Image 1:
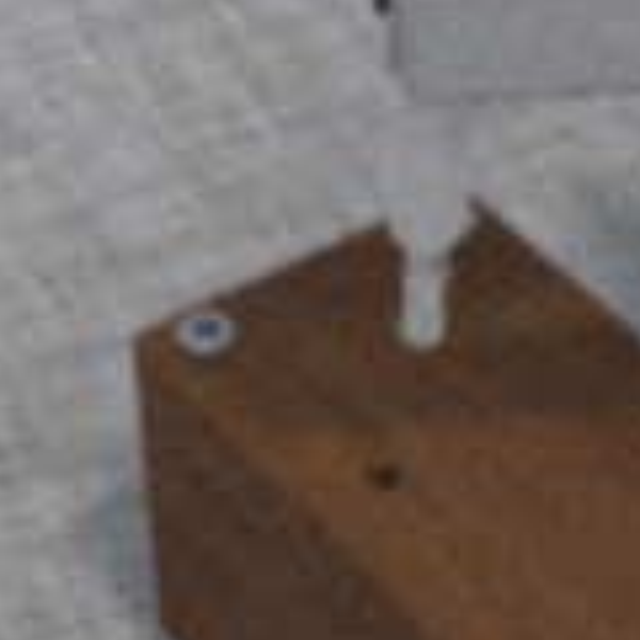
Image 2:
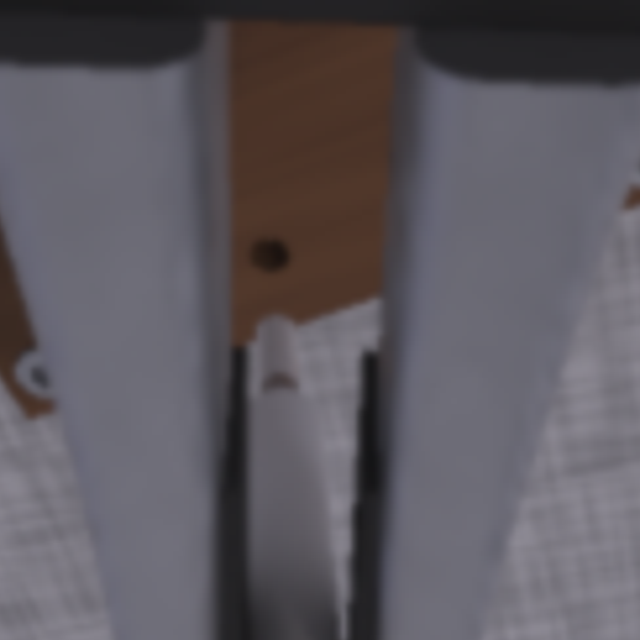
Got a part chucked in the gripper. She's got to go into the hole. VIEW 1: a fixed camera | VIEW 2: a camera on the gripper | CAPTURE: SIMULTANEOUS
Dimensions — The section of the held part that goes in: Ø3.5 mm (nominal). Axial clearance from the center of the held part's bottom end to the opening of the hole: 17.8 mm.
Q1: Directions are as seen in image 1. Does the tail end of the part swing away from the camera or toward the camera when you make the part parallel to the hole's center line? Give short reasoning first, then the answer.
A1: Leading end at x=422, y=333
20 mm back along its center line: x=428, y=169
If it were straight, that would be at x=416, y=161
The difference has a component of 7.8 px toward the camera
At about 6.96 px/mm, that's 7.8 / 6.96 = 1.1 mm
Its tail end leans asin(1.1 / 20) = 3° that way, so its leading end points away from the camera
Final answer: away

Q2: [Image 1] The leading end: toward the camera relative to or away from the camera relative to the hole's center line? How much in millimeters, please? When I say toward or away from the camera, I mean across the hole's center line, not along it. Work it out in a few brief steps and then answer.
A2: Image 1: leading end at x=422, y=333, hole at x=383, y=475
Image 2: leading end at x=275, y=332, hole at x=269, y=255
Let g be the gap along the axis, d the offset away from image 1's camera, and s the offset to the right in image 1
s ≈ 4.1 mm
In image 1 it looks 12.8 mm out along the axis: 0.74 g + 0.68 d - 0.01 s = 12.8
In image 2 it looks 0.9 mm across the axis (right is positive): -0.99 d + 0.11 s = 0.9
Solving: g = 17.8 mm, d = -0.5 mm
Final answer: 0.5 mm toward

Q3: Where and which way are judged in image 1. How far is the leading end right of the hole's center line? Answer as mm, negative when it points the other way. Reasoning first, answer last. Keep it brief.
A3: Leading end at x=422, y=333, hole at x=383, y=475
Gap along the axis ≈ 17.8 mm
Pushed straight in, it lands at x=427, y=476
Its miss has a component of 43.4 px right
Scale that way ≈ 10.58 px/mm
Offset = 43.4 / 10.58 = 4.1 mm
Final answer: 4.1

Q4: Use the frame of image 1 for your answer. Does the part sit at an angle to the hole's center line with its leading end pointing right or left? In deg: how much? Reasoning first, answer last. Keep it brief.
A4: Leading end at x=422, y=333
20 mm back along its center line: x=428, y=169
If it were straight, that would be at x=416, y=161
The difference has a component of 11.3 px right
At about 11.36 px/mm, that's 11.3 / 11.36 = 1.0 mm
Its tail end leans asin(1.0 / 20) = 3° that way, so its leading end points left
Final answer: 3° left
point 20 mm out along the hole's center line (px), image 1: x=376, y=313
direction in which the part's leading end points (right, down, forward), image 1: [0.02, 0.75, 0.67]
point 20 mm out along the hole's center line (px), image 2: x=262, y=384
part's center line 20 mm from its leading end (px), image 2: x=284, y=472
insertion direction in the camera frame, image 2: [0.00, -0.76, 0.65]
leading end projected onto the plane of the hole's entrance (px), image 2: x=280, y=219

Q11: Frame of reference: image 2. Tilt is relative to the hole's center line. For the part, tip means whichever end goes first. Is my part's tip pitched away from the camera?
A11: Yes.

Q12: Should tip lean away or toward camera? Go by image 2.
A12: toward
